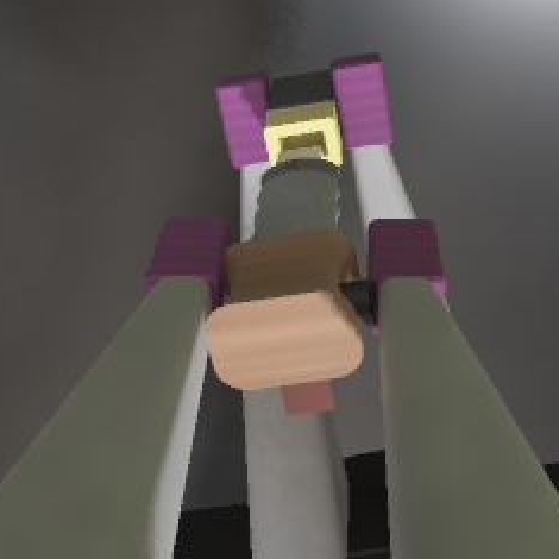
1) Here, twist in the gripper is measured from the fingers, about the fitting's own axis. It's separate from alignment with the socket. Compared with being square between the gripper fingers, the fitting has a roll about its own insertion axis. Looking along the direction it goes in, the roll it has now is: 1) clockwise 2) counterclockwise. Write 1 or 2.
2
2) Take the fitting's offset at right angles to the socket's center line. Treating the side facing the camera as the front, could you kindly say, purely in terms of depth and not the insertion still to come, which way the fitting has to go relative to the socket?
Toward the back
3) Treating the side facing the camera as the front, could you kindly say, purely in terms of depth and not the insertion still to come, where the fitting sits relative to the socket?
In front of it
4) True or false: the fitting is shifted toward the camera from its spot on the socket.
True
